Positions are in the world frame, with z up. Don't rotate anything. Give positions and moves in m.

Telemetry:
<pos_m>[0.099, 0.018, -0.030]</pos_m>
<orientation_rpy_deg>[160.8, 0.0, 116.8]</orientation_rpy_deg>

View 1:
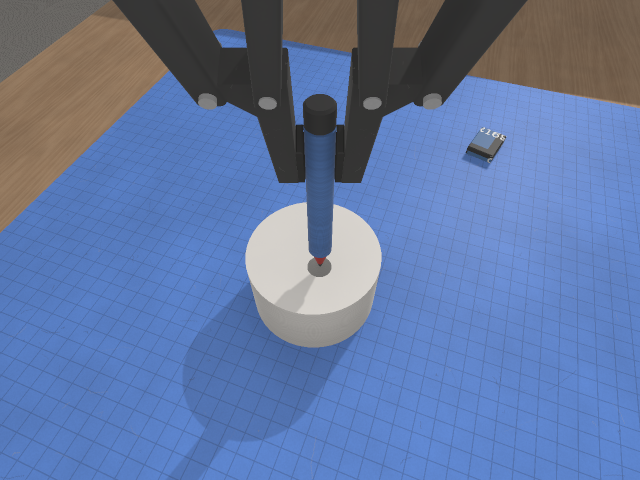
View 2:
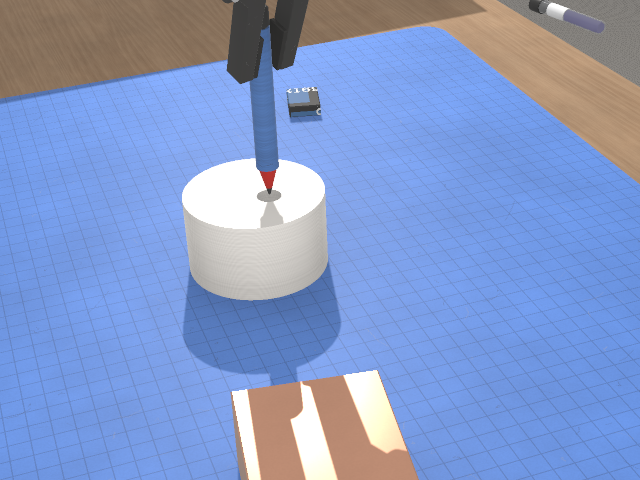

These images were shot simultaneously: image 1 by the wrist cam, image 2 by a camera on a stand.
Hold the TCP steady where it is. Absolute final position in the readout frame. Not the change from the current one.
[0.099, 0.018, -0.030]
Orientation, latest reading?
[160.8, 0.0, 116.8]
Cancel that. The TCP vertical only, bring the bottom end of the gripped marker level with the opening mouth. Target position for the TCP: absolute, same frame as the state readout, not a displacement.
[0.099, 0.018, -0.031]
